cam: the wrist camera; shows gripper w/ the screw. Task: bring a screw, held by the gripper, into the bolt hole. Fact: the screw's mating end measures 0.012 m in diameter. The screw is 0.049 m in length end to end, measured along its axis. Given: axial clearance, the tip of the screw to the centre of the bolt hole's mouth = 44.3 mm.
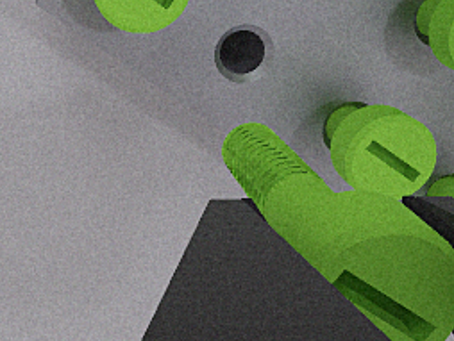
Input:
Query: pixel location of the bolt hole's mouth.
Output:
(244, 54)

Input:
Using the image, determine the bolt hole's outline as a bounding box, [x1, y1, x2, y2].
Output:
[221, 31, 267, 76]

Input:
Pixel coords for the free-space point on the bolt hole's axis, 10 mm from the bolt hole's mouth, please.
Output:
(257, 64)

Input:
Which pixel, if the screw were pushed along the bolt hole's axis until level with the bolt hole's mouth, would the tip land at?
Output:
(196, 84)

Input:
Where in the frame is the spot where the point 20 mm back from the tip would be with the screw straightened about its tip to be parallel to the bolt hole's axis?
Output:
(287, 194)

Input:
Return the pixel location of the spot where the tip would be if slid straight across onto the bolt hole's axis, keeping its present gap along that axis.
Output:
(314, 109)

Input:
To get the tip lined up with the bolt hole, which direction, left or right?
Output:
Right

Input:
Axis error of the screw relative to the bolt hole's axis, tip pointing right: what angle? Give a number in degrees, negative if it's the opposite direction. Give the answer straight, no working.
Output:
-1

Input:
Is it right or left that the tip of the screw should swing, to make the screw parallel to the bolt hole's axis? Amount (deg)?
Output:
1° right

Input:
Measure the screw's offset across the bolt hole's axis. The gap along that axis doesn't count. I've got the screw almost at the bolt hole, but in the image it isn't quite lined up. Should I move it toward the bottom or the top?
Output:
top

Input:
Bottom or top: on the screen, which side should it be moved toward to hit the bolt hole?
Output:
top
